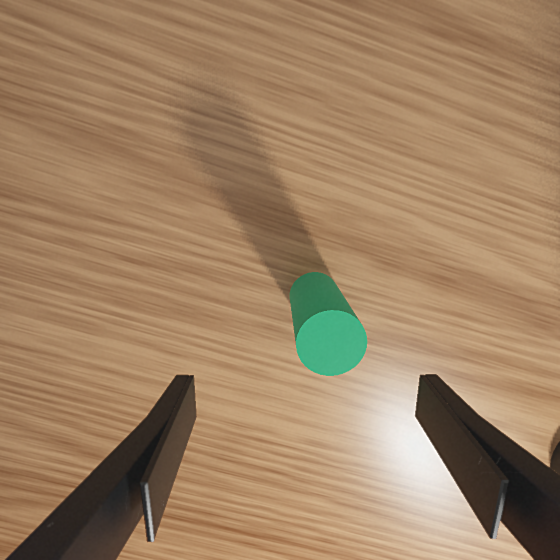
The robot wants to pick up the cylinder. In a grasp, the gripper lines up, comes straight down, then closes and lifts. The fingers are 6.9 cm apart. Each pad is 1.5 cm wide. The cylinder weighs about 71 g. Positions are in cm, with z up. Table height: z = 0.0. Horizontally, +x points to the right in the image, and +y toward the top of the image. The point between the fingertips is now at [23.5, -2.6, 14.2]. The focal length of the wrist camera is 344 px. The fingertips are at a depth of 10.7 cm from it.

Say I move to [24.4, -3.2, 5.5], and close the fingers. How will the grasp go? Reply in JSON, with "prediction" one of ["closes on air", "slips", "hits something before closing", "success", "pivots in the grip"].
{"prediction": "success"}

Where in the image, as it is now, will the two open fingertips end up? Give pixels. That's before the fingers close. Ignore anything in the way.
[246, 314] and [369, 314]
